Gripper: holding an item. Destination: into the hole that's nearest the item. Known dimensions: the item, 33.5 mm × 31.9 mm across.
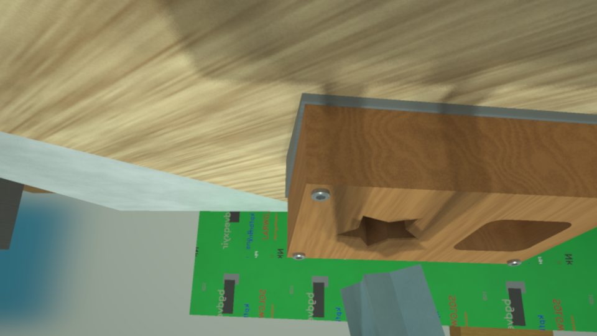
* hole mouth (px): (380, 232)
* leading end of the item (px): (383, 278)
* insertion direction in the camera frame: [0.00, -0.86, 0.52]
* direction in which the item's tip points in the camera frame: [-0.17, -0.85, 0.49]
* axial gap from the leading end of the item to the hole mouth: 21.0 mm
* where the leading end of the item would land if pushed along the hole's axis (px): (377, 227)
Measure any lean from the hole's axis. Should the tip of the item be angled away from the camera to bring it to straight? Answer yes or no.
yes
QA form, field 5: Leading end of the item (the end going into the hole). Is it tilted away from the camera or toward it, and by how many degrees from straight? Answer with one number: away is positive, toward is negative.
-3°
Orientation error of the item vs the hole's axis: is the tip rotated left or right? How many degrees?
left, 9°
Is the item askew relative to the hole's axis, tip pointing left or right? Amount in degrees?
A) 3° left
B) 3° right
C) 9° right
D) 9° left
D
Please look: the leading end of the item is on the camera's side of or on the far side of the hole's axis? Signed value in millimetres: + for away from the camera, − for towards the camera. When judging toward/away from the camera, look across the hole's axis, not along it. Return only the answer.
-6.3
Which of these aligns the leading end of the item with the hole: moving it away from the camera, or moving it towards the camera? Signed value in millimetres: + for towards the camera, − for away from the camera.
-6.3
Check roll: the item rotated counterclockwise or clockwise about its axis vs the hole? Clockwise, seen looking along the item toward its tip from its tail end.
counterclockwise
